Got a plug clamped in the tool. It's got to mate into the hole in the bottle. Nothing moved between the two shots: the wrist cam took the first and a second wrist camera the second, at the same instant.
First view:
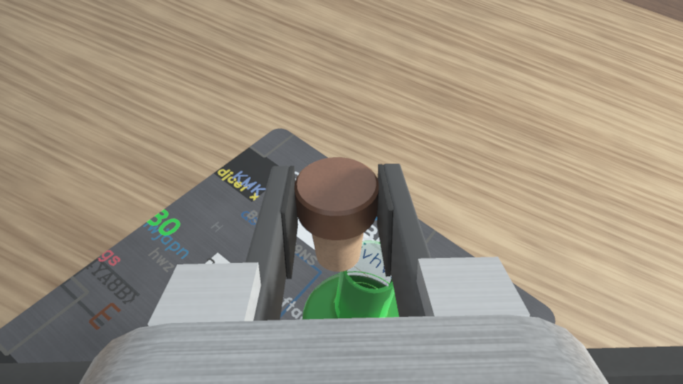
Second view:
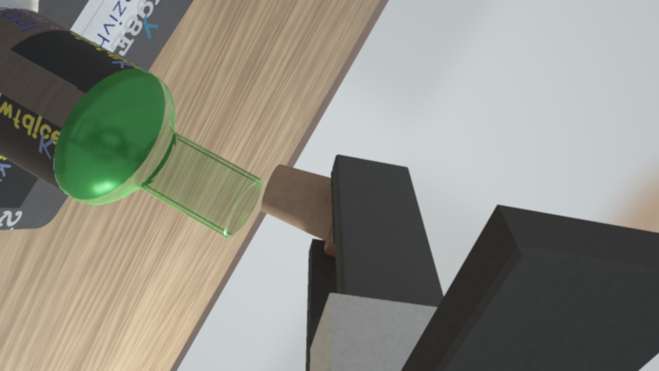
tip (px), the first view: x=338, y=253
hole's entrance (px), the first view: x=371, y=265
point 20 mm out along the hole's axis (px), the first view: x=379, y=235
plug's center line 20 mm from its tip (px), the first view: x=337, y=216
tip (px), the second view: x=271, y=187
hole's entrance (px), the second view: x=245, y=208
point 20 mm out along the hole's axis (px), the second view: x=296, y=238
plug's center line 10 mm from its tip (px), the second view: x=301, y=198
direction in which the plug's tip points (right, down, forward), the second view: [-0.93, -0.34, 0.10]
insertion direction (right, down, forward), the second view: [-0.87, -0.47, 0.14]
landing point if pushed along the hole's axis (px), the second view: x=254, y=178
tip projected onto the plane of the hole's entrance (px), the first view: x=336, y=262

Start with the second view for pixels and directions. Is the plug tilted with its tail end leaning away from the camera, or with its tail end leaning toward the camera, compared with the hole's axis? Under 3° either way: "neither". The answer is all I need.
neither

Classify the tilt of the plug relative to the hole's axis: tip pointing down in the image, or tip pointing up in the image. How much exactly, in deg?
down, 8°

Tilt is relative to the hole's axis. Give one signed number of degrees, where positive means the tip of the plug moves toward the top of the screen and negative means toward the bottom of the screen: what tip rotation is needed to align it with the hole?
8

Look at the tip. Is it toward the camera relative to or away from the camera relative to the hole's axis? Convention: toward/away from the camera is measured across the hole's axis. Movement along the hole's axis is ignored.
toward

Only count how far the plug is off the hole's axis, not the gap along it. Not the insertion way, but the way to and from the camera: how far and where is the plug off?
8.5 mm too close to the camera
